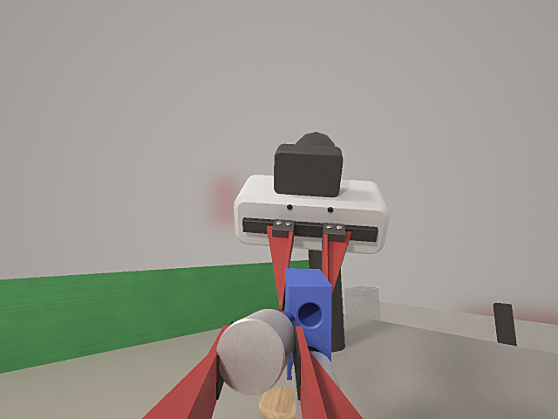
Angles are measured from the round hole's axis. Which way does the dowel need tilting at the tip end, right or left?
Left

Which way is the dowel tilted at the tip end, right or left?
Right

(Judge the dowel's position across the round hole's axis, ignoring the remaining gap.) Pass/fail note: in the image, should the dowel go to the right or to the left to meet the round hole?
To the right

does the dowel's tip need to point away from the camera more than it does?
no

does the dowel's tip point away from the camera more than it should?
yes

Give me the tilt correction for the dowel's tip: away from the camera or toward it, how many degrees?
Toward the camera, 14°
